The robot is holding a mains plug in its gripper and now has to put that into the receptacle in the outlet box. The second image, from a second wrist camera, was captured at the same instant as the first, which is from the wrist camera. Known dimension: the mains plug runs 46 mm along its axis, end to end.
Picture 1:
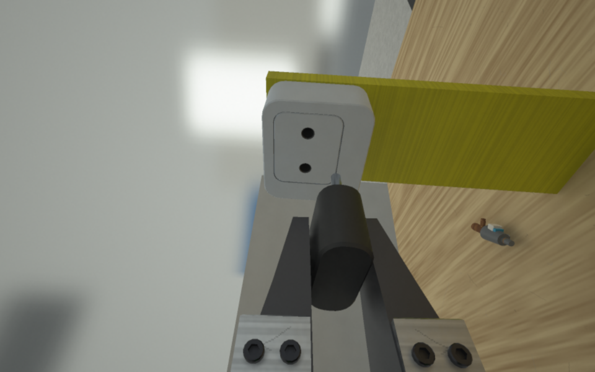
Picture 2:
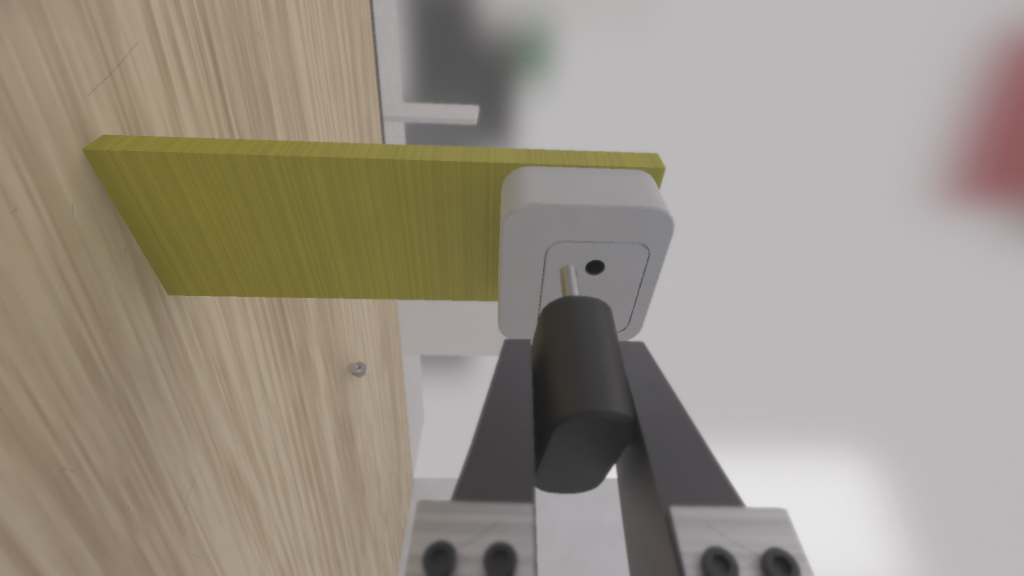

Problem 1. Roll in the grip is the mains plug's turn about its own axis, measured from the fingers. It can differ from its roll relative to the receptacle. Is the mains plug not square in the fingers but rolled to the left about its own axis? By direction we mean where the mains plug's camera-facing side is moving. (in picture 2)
No
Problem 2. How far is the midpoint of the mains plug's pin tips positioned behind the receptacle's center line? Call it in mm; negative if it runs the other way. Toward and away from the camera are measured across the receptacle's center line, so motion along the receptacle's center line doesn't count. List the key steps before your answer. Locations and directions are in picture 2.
Picture 2: tip at [559, 295], receptacle at [590, 291]
Picture 1: tip at [331, 194], receptacle at [306, 151]
Let g be the gap along the axis, d the offset away from picture 2's camera, and s the offset to the right in picture 2
s ≈ -8.7 mm
In picture 2 it looks -0.5 mm out along the axis: 0.69 g + 0.73 d + 0.03 s = -0.5
In picture 1 it looks 18.3 mm out along the axis: 0.55 g - 0.81 d + 0.2 s = 18.3
Solving: g = 15.0 mm, d = -14.5 mm
Answer: -14.5
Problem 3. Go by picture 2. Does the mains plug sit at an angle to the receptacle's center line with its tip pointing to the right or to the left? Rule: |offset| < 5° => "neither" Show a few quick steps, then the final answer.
Tip at [559, 295]
30 mm back along its center line: [571, 392]
If it were straight, that would be at [572, 387]
The difference has a component of 2.7 px to the left
At about 4.5 px/mm, that's 2.7 / 4.5 = 0.6 mm
Its rear end leans asin(0.6 / 30) = 1° that way, so its tip points to the right
Answer: neither
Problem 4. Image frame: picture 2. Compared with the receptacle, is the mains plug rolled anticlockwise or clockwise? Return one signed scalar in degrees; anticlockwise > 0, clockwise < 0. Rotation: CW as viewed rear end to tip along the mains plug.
-5
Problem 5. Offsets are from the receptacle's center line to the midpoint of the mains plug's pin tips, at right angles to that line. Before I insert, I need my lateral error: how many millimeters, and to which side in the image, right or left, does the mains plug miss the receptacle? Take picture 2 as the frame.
8.7 mm, left
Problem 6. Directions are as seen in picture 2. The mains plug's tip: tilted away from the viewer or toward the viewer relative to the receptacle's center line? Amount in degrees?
Toward, 3°
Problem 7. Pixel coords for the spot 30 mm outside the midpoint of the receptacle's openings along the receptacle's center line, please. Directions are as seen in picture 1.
[304, 194]
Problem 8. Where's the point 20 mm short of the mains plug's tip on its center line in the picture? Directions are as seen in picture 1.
[333, 225]
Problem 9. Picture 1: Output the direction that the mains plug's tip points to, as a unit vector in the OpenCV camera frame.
[0.05, -0.59, 0.80]
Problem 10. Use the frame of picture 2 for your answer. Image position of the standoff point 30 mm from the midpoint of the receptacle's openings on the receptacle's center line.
[606, 368]
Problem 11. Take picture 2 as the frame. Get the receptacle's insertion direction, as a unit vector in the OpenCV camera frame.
[-0.02, -0.67, 0.75]
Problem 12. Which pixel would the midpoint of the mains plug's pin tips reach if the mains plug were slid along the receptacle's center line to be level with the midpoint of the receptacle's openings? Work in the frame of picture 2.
[554, 260]
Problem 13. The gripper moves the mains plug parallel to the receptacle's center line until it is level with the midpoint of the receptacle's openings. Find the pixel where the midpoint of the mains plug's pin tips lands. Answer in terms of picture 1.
[329, 173]
